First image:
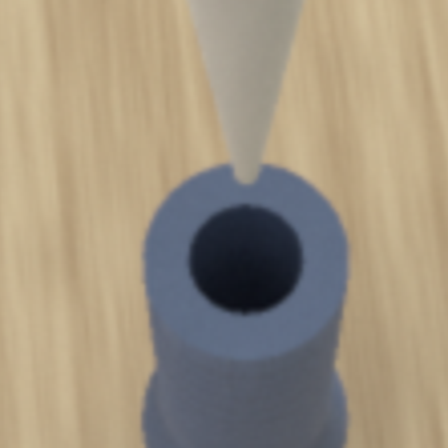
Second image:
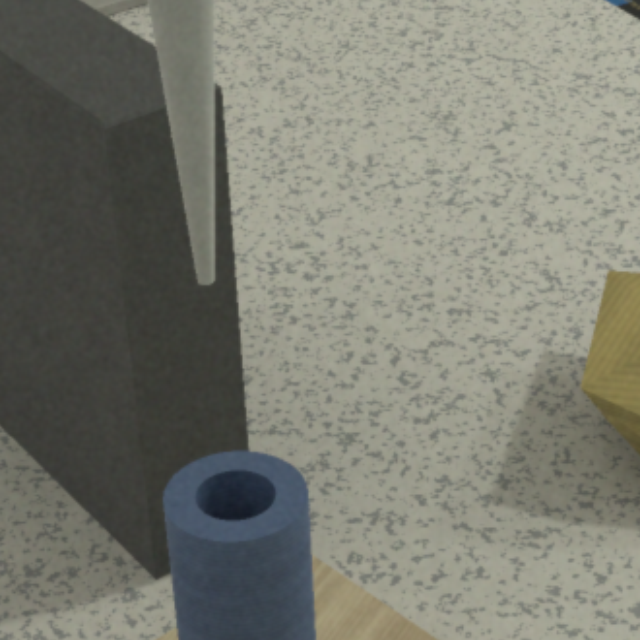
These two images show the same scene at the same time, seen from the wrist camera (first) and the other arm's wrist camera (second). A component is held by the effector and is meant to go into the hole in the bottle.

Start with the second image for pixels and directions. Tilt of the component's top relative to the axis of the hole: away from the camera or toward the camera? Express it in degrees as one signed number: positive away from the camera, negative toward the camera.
0
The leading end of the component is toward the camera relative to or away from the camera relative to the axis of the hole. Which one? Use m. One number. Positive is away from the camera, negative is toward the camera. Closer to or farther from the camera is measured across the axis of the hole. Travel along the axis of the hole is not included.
-0.0015
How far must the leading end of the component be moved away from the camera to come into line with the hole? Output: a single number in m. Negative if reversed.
0.0015
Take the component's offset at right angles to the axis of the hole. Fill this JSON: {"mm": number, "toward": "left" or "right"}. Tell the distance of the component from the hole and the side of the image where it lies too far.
{"mm": 1.2, "toward": "left"}
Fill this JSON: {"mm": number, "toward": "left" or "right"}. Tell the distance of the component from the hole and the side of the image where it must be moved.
{"mm": 1.2, "toward": "right"}
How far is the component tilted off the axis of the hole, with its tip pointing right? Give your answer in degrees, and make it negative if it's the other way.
0
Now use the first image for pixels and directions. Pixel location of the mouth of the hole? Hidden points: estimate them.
(246, 259)
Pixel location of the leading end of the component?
(246, 172)
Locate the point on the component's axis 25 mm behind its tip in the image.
(246, 37)
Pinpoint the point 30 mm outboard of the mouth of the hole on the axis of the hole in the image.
(246, 134)
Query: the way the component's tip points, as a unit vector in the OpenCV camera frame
[0.00, 0.28, 0.96]
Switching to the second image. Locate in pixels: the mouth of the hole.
(235, 495)
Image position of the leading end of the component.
(205, 281)
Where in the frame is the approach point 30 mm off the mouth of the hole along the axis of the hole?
(216, 254)
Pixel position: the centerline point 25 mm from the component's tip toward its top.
(185, 44)
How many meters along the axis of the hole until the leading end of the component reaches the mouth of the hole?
0.0279 m
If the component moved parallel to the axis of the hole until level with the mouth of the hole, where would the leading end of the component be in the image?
(224, 504)
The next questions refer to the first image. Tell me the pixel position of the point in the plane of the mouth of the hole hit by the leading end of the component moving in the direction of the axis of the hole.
(246, 284)
